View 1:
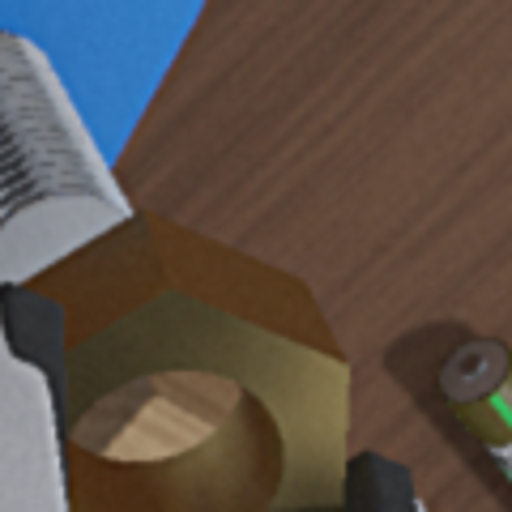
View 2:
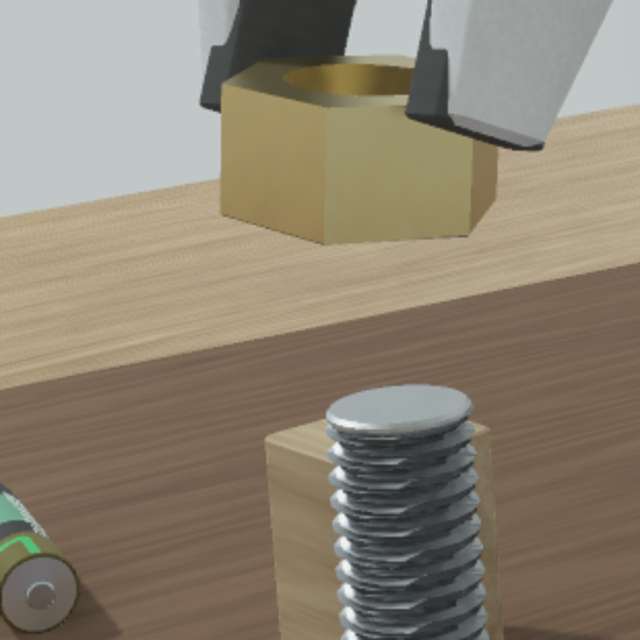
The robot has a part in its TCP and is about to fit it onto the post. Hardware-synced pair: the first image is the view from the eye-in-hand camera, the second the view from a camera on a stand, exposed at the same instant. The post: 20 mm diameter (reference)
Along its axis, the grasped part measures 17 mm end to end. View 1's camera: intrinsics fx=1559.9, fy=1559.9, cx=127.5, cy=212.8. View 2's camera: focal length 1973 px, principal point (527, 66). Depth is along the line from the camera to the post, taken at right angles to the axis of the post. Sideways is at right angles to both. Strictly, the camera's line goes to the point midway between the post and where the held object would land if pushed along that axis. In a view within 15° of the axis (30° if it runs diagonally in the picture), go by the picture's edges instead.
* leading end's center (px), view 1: (145, 374)
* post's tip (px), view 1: (65, 270)
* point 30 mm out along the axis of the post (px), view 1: (131, 419)
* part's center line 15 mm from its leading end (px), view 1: (169, 457)
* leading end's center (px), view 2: (361, 208)
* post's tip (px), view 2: (398, 403)
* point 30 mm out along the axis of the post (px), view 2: (382, 179)
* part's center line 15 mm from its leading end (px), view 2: (364, 94)
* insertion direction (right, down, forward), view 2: [0.06, 0.99, 0.11]
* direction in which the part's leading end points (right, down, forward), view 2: [-0.04, 0.98, 0.19]
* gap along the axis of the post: 27 mm
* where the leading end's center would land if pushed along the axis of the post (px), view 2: (376, 410)
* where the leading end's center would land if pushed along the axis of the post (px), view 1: (84, 245)
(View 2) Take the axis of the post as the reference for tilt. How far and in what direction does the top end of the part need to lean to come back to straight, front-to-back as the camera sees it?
5.2° away from the camera
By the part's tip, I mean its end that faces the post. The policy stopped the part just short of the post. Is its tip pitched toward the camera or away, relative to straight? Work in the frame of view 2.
Its tip is pitched away from the camera.
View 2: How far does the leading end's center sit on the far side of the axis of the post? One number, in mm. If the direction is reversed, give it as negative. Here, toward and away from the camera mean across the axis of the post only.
-2
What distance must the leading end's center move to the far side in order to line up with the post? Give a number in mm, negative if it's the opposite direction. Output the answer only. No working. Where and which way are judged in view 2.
2
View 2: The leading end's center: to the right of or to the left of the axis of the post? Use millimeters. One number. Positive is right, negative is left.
-3
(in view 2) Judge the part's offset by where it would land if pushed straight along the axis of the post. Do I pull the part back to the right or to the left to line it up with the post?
right
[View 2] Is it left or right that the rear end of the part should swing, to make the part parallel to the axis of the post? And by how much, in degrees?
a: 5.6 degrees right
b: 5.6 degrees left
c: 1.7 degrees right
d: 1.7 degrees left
b
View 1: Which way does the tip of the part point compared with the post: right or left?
Right
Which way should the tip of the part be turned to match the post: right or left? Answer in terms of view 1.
Left
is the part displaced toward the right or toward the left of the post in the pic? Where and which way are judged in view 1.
toward the right
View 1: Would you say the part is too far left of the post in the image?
No
